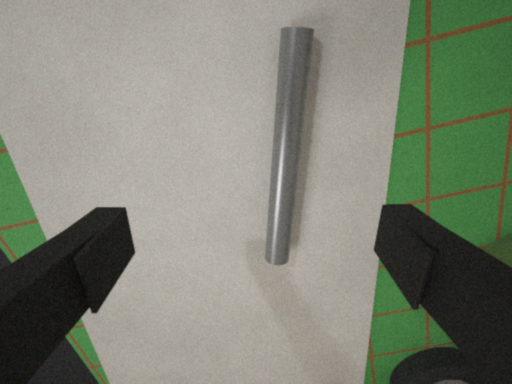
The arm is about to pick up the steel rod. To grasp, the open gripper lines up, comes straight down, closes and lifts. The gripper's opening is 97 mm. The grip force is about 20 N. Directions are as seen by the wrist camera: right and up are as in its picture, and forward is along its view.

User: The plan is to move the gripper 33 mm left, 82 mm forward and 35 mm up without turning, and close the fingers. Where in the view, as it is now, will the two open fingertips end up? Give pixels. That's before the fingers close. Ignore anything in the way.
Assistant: (135, 163) and (277, 162)

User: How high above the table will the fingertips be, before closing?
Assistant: 8 mm

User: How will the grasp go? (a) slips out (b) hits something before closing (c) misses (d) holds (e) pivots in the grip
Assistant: b

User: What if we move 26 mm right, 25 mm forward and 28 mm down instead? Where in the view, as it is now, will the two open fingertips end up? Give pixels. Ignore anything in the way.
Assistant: (207, 281) and (408, 279)

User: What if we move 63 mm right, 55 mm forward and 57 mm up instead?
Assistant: (279, 119) and (444, 118)
